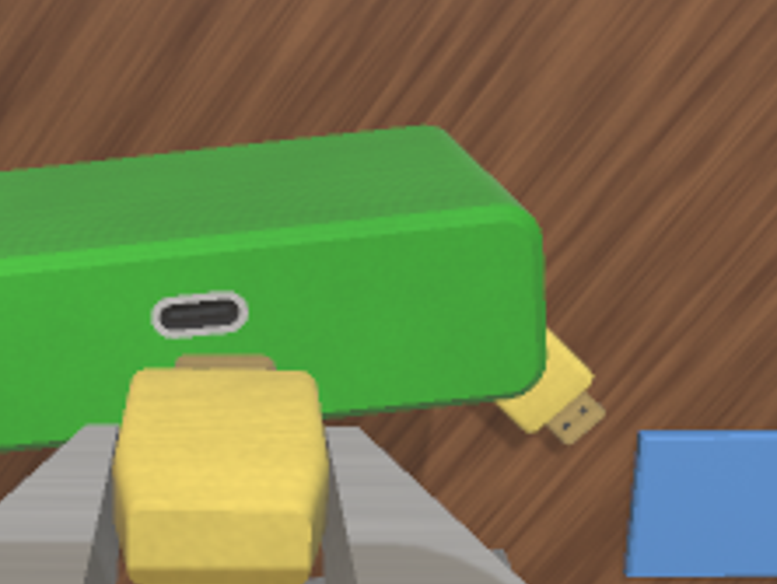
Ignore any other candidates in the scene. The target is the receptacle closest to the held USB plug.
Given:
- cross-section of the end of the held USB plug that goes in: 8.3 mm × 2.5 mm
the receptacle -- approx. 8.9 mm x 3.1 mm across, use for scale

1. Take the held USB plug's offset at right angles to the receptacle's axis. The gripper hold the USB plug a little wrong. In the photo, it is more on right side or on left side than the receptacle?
Right side

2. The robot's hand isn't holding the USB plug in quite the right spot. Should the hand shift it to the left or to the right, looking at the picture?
It should shift it to the left.

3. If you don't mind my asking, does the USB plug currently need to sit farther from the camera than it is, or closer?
farther

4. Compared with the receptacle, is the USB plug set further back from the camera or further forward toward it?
Further forward

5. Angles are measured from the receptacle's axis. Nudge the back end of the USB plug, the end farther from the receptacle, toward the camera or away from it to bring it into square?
Toward the camera

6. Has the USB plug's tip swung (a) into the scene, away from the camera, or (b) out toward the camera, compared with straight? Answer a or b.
b

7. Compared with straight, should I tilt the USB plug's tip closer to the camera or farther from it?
Farther from the camera.

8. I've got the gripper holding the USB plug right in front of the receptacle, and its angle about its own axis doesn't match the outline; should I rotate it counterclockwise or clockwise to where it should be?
Rotate it 7° counterclockwise.

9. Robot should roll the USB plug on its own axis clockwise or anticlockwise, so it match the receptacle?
anticlockwise

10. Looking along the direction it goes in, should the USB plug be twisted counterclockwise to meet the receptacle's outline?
Yes.
